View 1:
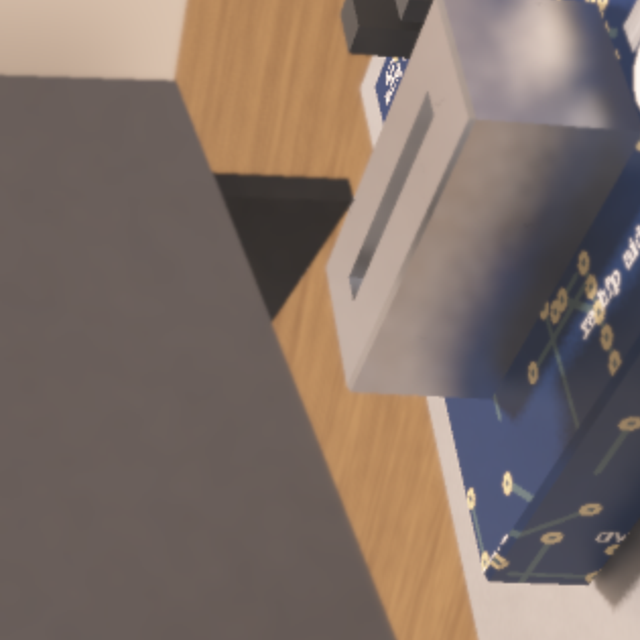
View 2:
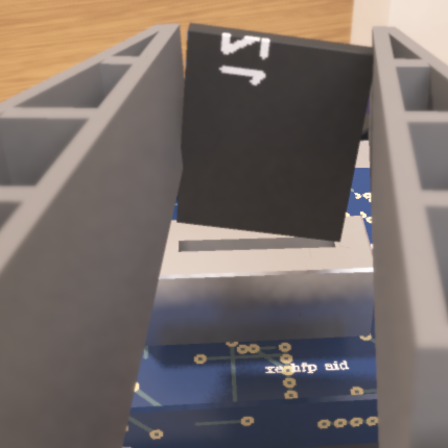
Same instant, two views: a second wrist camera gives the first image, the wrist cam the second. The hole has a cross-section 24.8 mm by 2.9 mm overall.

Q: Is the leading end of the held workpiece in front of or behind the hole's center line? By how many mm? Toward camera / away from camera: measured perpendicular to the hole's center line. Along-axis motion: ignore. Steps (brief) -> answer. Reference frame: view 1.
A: View 1: leading end at x=302, y=266, hole at x=388, y=202
View 2: leading end at x=259, y=228, hole at x=257, y=243
Let g be the gap along the axis, d the offset away from view 1's camera, and s the offset downward in view 1
s ≈ 5.9 mm
In view 1 it looks 6.7 mm out along the axis: 0.95 g + 0.31 d - 0.01 s = 6.7
In view 2 it looks 0.2 mm across the axis (right is positive): -0.81 d - 0.58 s = 0.2
Solving: g = 8.6 mm, d = -4.5 mm
So: 4.5 mm in front
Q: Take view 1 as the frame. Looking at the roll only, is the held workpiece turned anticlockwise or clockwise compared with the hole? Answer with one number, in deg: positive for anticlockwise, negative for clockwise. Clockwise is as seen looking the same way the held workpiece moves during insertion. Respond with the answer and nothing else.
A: -9
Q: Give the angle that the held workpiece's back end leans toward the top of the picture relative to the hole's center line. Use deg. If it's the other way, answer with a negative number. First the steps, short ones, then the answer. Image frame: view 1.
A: Leading end at x=302, y=266
10 mm back along its center line: x=186, y=262
If it were straight, that would be at x=183, y=259
The difference has a component of 2.9 px toward the bottom of the picture
At about 12.26 px/mm, that's 2.9 / 12.26 = 0.2 mm
Its back end leans asin(0.2 / 10) = 1° that way, so its leading end points toward the top of the picture
So: -1
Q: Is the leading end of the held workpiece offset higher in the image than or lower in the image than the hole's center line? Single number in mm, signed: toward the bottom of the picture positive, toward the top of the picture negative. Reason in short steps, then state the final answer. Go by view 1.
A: Leading end at x=302, y=266, hole at x=388, y=202
Gap along the axis ≈ 8.5 mm
Pushed straight in, it lands at x=401, y=272
Its miss has a component of 69.5 px toward the bottom of the picture
Scale that way ≈ 11.8 px/mm
Offset = 69.5 / 11.8 = 5.9 mm
So: 5.9
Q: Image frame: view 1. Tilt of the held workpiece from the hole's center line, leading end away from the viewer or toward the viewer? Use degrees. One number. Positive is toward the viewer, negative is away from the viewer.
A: -6
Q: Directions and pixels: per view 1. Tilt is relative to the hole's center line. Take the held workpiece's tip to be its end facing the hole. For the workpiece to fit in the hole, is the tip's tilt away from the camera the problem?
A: Yes
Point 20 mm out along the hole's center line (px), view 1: x=160, y=187
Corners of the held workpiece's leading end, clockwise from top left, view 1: x=350, y=178, x=355, y=201, x=260, y=344, x=256, y=322
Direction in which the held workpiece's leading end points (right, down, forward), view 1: [0.97, 0.05, 0.22]
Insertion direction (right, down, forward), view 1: [0.99, 0.07, 0.12]
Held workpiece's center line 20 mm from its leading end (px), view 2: x=273, y=116
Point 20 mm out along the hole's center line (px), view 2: x=261, y=135
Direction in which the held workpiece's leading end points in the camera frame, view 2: [-0.14, 0.82, 0.55]
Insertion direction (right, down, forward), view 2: [-0.07, 0.87, 0.49]
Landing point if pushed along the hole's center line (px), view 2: x=257, y=273
